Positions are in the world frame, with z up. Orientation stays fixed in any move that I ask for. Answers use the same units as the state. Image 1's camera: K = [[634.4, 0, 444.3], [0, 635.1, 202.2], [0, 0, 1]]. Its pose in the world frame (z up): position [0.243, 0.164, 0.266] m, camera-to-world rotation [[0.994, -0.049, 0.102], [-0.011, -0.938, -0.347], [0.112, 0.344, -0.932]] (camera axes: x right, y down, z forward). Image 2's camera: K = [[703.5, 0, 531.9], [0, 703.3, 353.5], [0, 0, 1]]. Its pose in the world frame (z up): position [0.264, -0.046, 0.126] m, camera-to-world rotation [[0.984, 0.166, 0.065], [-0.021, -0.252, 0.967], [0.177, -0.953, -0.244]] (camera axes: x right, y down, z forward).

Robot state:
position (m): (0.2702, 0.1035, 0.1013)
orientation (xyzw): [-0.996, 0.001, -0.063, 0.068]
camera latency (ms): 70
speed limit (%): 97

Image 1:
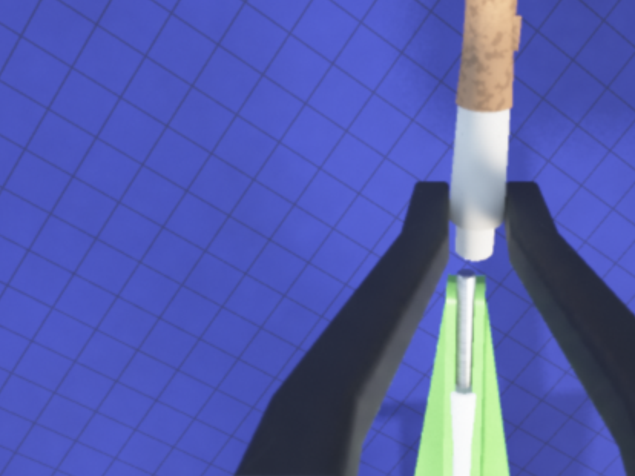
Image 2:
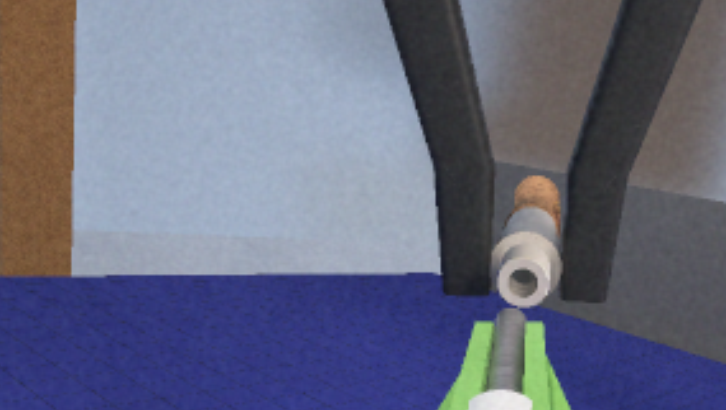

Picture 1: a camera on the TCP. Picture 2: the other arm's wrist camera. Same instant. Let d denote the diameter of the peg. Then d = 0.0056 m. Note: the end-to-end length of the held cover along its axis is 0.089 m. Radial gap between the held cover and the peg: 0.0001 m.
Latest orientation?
[-0.996, 0.001, -0.063, 0.068]
